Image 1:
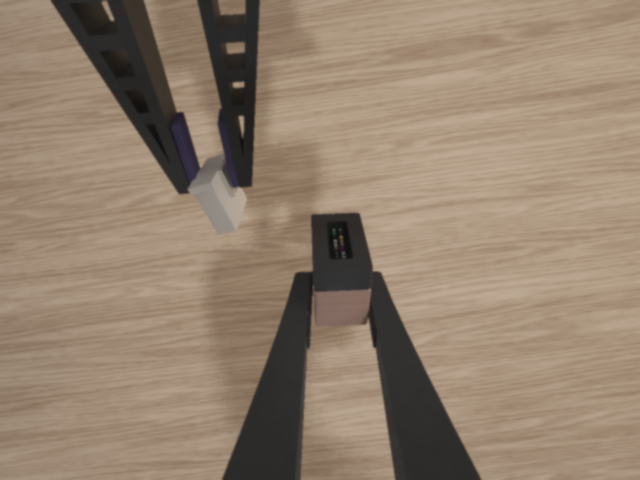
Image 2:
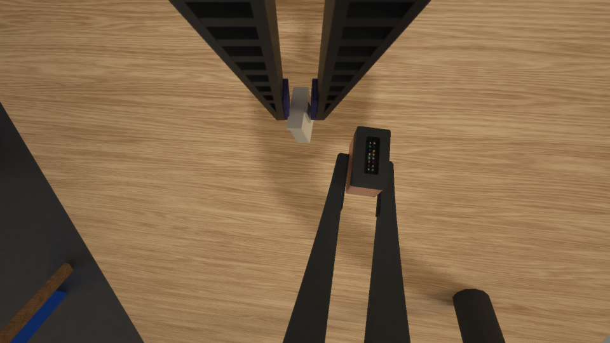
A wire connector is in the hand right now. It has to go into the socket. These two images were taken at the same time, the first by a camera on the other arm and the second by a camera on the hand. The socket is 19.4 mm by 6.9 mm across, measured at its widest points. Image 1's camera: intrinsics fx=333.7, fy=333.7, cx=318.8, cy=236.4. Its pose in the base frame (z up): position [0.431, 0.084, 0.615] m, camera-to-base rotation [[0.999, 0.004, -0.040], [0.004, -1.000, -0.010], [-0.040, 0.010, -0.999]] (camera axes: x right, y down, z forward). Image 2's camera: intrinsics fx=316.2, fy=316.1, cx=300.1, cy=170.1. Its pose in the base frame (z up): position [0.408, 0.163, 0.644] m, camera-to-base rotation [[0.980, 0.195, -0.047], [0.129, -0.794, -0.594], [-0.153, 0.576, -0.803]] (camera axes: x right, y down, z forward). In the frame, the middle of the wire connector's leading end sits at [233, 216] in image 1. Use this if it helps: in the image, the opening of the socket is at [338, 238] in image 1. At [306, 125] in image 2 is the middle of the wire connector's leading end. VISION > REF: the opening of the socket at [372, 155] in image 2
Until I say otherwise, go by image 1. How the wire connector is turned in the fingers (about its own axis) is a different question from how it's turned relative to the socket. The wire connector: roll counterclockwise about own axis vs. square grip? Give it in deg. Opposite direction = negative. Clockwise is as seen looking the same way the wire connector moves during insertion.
-9
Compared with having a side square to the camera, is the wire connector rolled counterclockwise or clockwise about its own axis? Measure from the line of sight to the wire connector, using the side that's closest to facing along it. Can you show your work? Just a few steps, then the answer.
Across its leading end, its midline runs from [224, 218] to [242, 213]
Square to the camera, that would run from [224, 220] to [242, 211]
So it's rolled about 25° clockwise
=> Clockwise
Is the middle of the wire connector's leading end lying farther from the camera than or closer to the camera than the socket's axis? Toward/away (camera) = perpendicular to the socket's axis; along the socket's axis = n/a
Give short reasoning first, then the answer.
Image 1: leading end at [233, 216], socket at [338, 238]
Image 2: leading end at [306, 125], socket at [372, 155]
Let g be the gap along the axis, d the offset away from image 1's camera, and s the offset to the right in image 1
s ≈ -32.4 mm
In image 1 it looks 6.8 mm out along the axis: 0.8 g + 0.59 d + 0.12 s = 6.8
In image 2 it looks -34.3 mm across the axis (right is positive): -0.54 d + 0.84 s = -34.3
Solving: g = 3.7 mm, d = 13.1 mm
=> Farther
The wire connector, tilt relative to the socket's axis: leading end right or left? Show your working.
Leading end at [233, 216]
10 mm back along its center line: [219, 190]
If it were straight, that would be at [228, 188]
The difference has a component of 8.6 px left
At about 3.31 px/mm, that's 8.6 / 3.31 = 2.6 mm
Its back end leans asin(2.6 / 10) = 15° that way, so its leading end points right
=> Right
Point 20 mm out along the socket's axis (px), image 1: [339, 180]
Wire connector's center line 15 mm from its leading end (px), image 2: [298, 109]
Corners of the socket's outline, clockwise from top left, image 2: [366, 135], [380, 137], [378, 175], [363, 173]
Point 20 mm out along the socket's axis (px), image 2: [383, 138]
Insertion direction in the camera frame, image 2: [-0.01, 0.30, 0.95]
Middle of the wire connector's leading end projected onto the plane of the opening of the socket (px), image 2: [306, 128]
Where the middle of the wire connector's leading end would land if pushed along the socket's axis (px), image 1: [235, 225]
